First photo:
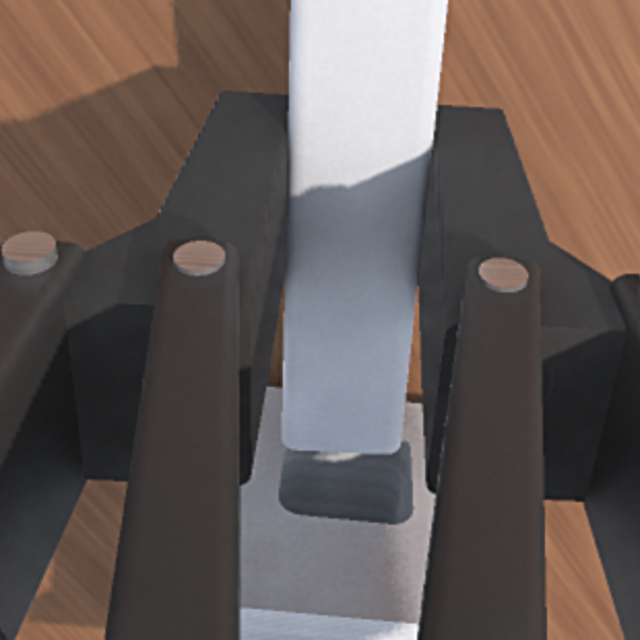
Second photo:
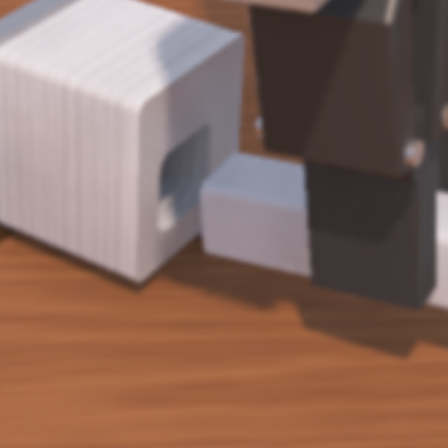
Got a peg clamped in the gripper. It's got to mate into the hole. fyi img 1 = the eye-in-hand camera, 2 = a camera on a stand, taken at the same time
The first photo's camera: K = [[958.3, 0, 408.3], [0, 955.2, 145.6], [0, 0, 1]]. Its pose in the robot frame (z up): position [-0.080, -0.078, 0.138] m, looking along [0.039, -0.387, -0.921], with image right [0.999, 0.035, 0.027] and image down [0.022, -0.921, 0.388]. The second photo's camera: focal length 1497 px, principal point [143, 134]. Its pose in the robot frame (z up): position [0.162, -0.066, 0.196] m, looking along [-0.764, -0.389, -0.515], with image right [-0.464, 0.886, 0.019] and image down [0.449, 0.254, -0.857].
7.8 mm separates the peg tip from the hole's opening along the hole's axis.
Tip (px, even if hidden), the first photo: [343, 411]
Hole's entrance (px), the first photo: [347, 471]
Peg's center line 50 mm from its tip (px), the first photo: [361, 124]
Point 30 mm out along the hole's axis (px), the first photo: [376, 303]
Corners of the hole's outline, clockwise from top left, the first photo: [288, 421], [410, 434], [414, 526], [275, 512]
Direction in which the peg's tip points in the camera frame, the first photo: [-0.08, 0.87, 0.49]
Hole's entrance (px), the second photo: [184, 177]
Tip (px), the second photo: [219, 201]
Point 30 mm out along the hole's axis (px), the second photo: [307, 224]
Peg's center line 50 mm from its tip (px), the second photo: [443, 249]
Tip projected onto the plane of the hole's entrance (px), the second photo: [189, 189]
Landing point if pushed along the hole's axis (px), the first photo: [336, 451]

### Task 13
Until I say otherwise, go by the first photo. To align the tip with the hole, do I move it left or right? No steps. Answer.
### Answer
Right

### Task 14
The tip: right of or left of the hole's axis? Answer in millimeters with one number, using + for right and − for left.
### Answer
-2

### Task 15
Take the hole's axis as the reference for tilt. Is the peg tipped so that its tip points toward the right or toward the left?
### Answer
Its tip points toward the right.

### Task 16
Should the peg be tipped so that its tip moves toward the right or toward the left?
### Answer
Its tip should move toward the left.

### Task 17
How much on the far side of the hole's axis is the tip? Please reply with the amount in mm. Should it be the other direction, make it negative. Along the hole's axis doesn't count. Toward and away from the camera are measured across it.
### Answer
4

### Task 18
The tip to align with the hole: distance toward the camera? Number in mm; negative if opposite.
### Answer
4

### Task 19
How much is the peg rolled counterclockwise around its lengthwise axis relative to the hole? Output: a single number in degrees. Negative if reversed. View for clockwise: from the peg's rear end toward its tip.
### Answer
0

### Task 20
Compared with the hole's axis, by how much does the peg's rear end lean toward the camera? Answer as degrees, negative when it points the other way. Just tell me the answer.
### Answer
7

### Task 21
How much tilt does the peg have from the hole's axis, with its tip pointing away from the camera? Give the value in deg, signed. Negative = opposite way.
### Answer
7
